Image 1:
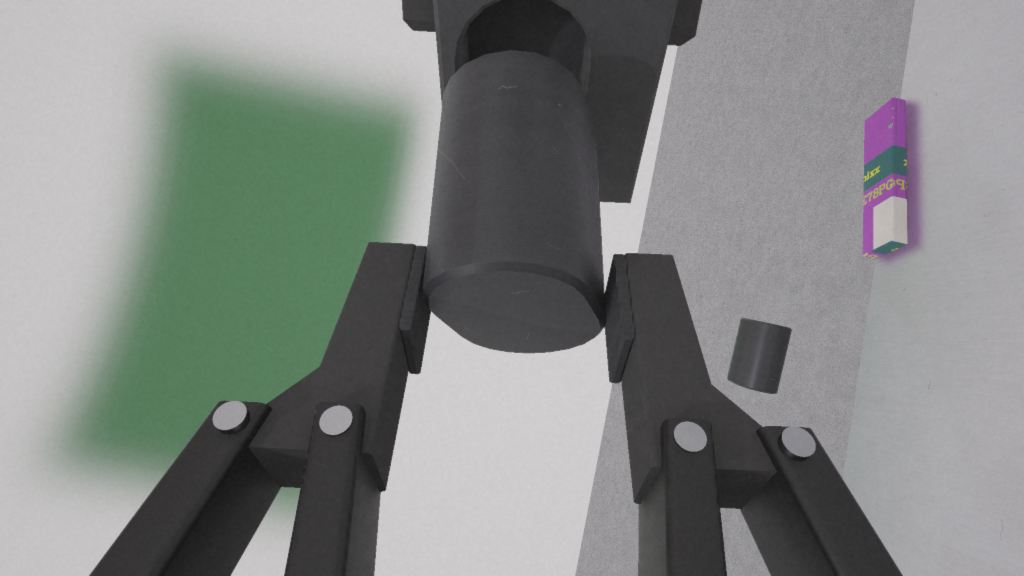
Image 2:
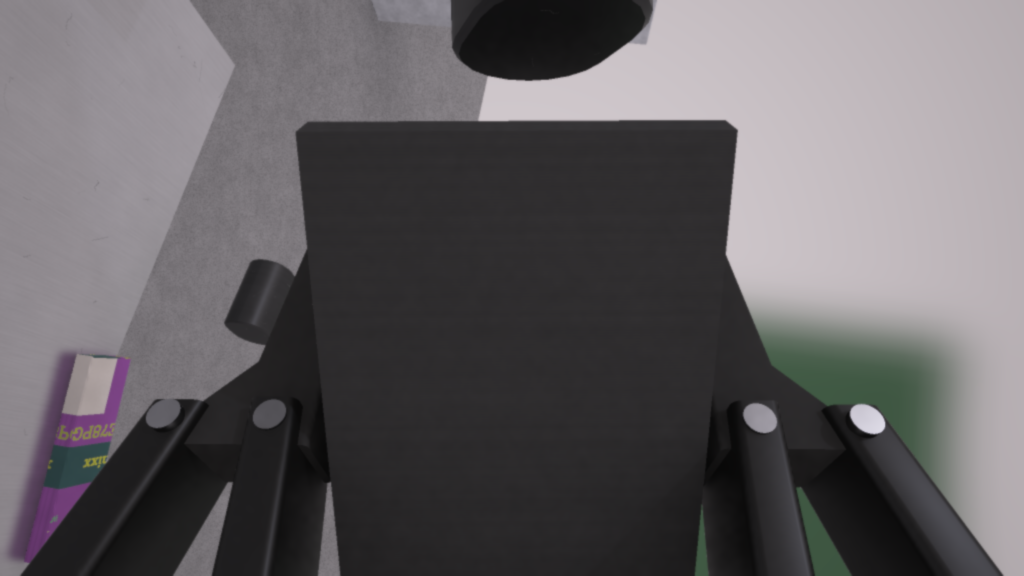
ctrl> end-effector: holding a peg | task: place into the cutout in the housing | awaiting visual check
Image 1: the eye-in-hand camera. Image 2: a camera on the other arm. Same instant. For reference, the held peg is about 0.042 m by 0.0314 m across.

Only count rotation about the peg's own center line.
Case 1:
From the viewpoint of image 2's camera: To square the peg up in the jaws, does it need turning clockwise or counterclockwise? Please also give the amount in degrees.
counterclockwise, 21°

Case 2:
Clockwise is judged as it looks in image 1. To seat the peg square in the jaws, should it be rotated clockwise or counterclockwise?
clockwise
